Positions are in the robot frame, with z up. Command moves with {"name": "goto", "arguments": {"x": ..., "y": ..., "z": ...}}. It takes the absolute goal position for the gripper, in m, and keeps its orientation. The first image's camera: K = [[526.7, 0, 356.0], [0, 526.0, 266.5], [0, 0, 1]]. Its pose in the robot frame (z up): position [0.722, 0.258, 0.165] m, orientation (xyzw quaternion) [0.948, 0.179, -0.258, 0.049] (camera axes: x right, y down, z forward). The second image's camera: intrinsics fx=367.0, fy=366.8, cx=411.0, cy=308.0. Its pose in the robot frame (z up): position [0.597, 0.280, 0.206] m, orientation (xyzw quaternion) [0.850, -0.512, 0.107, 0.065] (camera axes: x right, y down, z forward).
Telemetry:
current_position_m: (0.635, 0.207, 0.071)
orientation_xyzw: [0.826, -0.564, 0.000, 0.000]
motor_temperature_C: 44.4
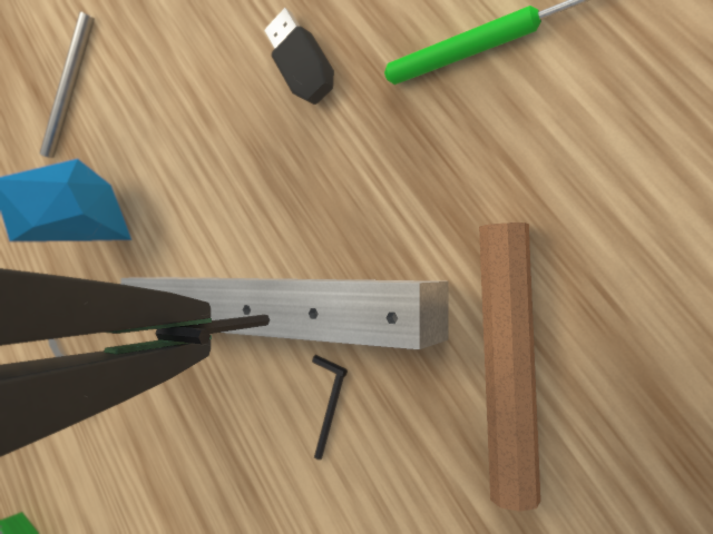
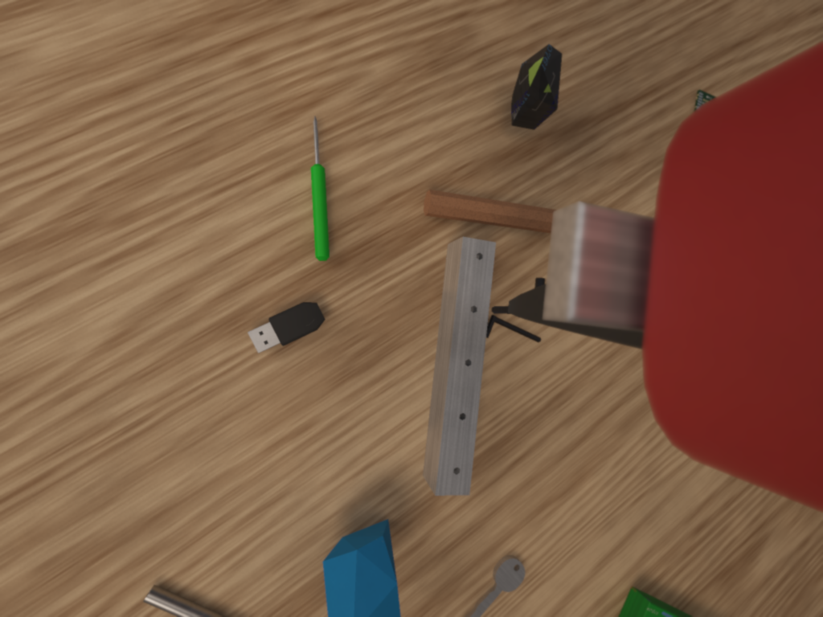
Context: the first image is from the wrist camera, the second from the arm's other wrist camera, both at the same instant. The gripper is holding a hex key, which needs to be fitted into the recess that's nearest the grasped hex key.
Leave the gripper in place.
{"name": "goto", "arguments": {"x": 0.635, "y": 0.207, "z": 0.071}}
